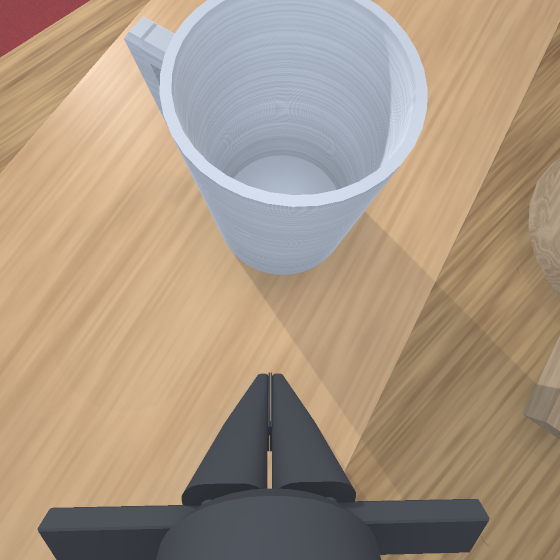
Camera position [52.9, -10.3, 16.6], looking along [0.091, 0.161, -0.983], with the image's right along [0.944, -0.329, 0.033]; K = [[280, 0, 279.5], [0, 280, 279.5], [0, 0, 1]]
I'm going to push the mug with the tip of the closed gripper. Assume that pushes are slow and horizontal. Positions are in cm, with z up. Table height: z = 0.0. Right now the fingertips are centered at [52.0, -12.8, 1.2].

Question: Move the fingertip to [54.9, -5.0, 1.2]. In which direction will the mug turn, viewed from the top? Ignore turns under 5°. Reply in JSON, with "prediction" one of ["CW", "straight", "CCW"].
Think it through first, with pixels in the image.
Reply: The push goes from [270, 384] to [273, 232].
In the image, it goes mostly up.
The center of mass is at [275, 171]. Projected to the push's height, it's at [274, 198].
The push's line passes through the center of mass.
Pushing up, through the center of mass, slides it with almost no turn.
Answer: {"prediction": "straight"}
